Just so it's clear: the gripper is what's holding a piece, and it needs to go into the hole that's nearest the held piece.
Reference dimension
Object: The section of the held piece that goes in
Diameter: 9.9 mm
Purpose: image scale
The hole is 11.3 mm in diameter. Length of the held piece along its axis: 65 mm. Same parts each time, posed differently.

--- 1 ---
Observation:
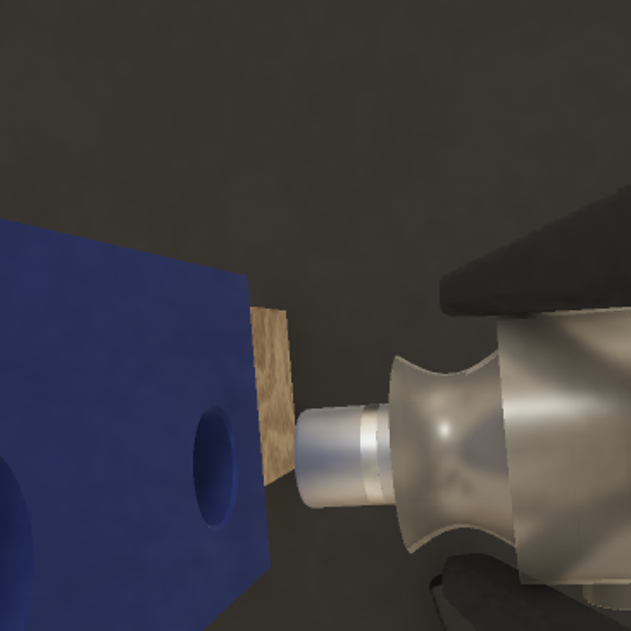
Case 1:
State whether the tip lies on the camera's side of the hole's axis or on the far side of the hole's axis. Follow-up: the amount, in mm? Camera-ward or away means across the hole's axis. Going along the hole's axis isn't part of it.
Far side, 5.3 mm
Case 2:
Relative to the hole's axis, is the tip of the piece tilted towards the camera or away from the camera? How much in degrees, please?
0°
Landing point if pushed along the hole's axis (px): [235, 462]
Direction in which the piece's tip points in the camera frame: [-0.97, 0.09, 0.20]
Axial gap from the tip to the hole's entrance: 7.6 mm

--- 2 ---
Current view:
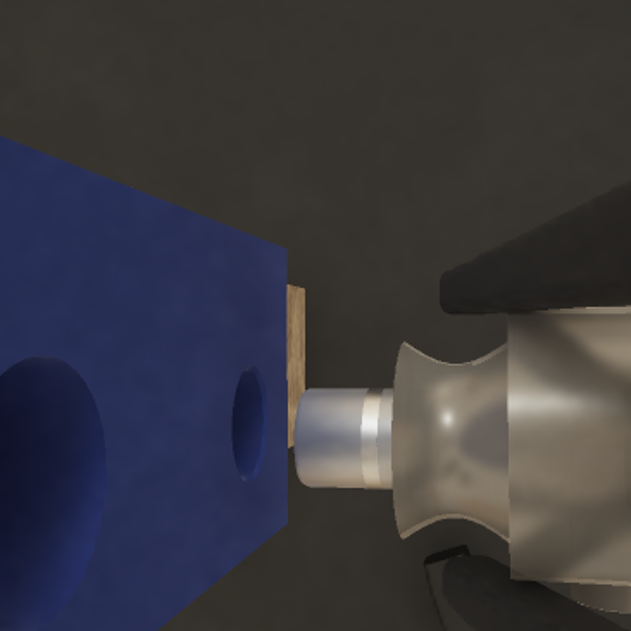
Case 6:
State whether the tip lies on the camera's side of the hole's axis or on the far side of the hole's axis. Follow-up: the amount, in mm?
Camera's side, 0.8 mm
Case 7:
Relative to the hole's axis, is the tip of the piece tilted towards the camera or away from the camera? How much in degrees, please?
0°
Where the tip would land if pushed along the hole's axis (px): [248, 435]
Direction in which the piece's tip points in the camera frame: [-0.98, 0.01, 0.20]
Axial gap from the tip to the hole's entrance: 6.1 mm

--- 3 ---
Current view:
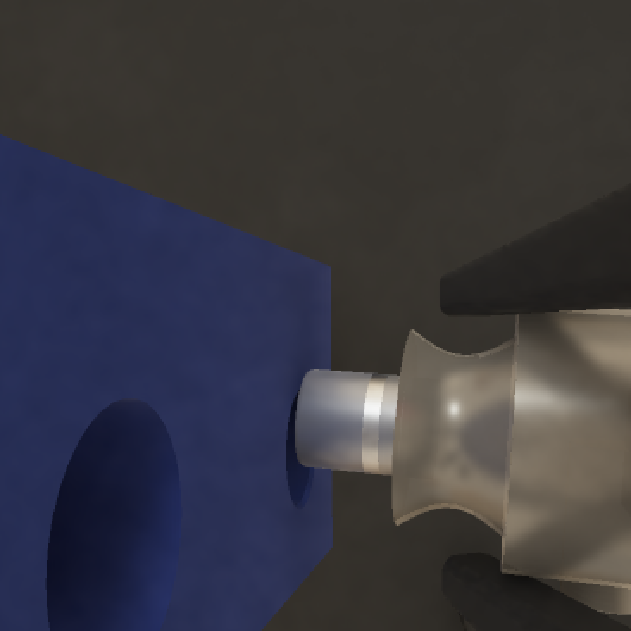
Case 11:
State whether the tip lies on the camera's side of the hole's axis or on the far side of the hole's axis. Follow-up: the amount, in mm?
Camera's side, 0.5 mm
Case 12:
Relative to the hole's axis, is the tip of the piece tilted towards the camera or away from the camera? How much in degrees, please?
Towards, 1°
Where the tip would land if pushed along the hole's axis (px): [301, 417]
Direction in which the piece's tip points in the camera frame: [-0.98, -0.06, 0.19]
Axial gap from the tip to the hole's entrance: 0.5 mm

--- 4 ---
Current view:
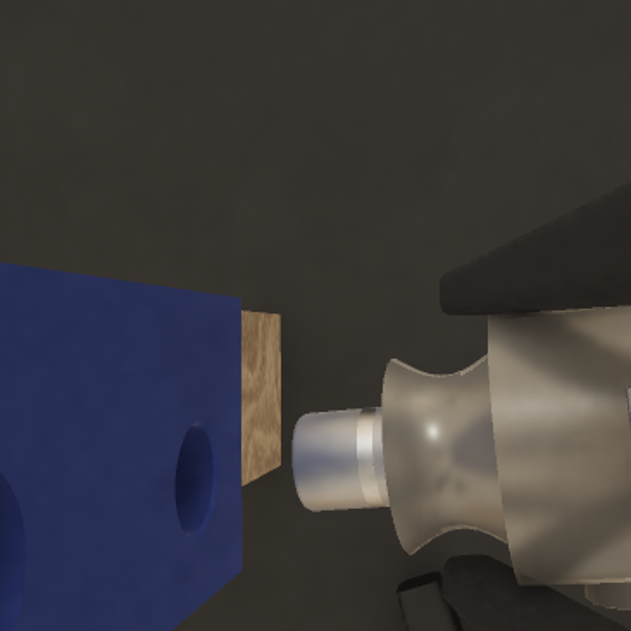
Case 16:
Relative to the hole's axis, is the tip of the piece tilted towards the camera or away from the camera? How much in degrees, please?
Away, 4°
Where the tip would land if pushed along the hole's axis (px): [198, 459]
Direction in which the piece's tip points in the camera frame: [-0.96, 0.12, 0.25]
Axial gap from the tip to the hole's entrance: 11.8 mm

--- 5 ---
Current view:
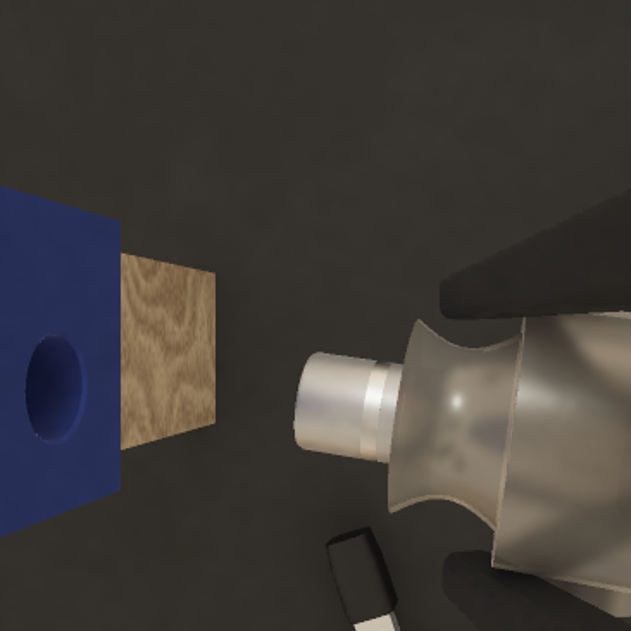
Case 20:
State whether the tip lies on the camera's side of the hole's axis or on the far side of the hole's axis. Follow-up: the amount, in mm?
Far side, 1.7 mm
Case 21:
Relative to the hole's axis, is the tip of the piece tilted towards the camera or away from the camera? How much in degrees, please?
Towards, 1°
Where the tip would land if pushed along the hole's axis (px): [66, 397]
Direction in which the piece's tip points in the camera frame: [-0.97, -0.13, 0.20]
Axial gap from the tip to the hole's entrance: 26.9 mm

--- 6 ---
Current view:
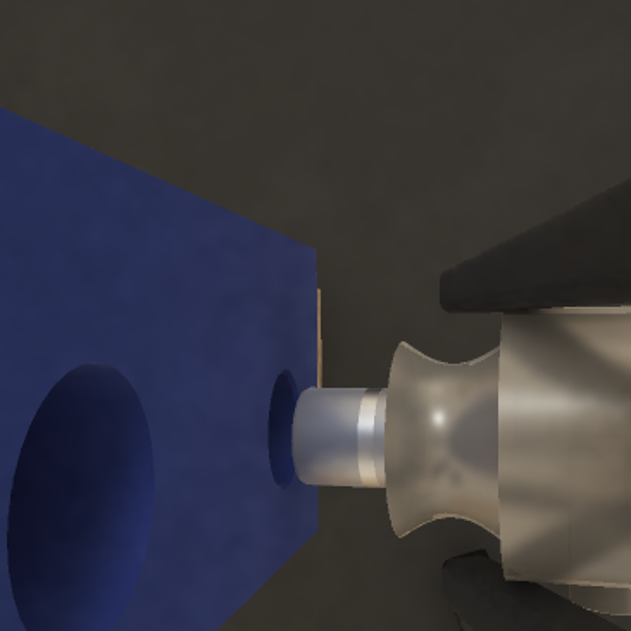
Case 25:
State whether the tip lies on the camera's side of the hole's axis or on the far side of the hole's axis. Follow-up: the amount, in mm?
Far side, 1.3 mm
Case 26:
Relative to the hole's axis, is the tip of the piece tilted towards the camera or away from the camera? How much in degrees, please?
Away, 3°
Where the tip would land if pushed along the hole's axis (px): [288, 435]
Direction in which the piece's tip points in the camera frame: [-0.97, 0.01, 0.25]
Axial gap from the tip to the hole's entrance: 1.9 mm

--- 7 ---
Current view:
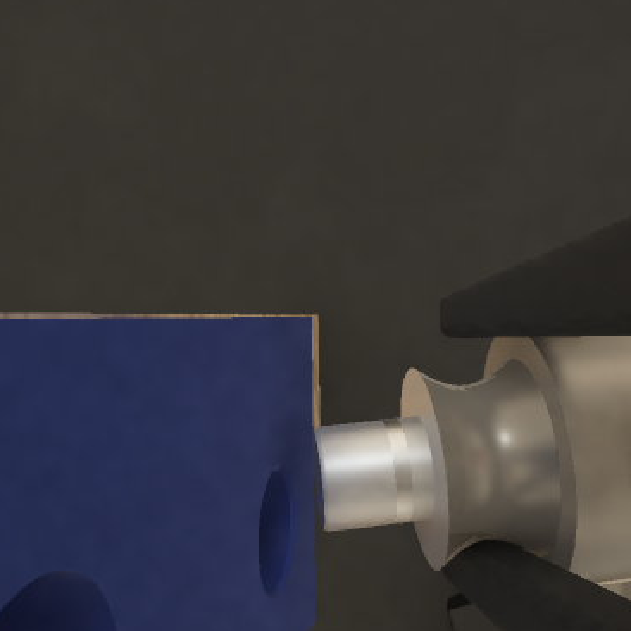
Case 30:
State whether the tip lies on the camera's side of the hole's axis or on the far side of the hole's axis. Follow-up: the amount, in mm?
Far side, 1.8 mm
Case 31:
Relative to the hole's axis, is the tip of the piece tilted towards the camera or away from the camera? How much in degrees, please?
Towards, 18°
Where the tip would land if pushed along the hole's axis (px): [285, 478]
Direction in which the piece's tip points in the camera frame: [-0.99, 0.09, -0.12]
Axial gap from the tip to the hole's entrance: 3.2 mm

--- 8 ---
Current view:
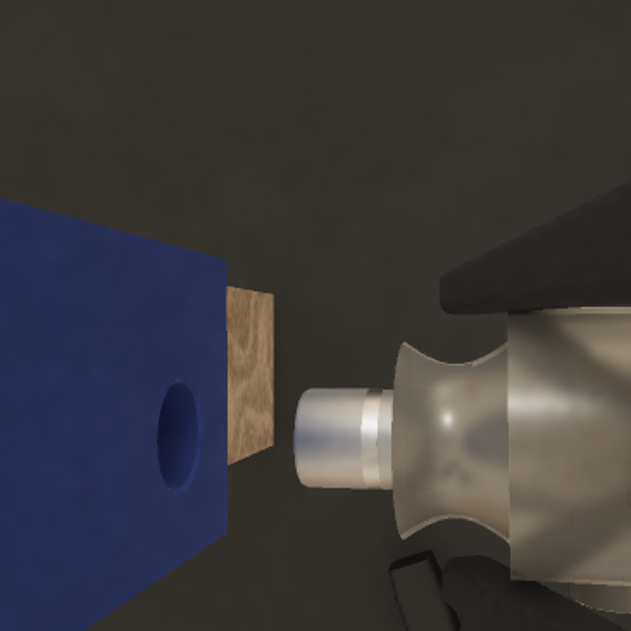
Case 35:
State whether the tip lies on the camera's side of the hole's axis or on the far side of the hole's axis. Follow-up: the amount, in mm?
0.0 mm
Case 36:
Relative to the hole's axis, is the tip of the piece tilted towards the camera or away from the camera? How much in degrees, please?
0°
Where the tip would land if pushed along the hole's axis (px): [181, 435]
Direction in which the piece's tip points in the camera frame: [-0.98, 0.01, 0.20]
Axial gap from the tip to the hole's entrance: 13.5 mm
